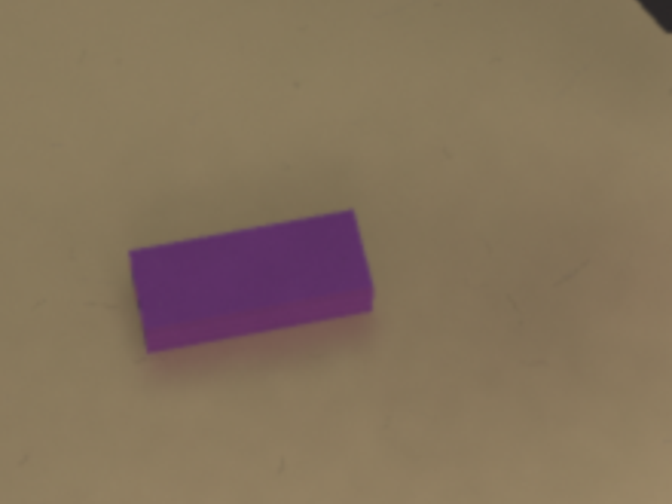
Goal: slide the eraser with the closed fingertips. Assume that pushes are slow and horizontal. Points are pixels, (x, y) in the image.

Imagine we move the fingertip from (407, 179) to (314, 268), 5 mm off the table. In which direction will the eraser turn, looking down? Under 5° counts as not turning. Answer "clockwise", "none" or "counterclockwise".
clockwise
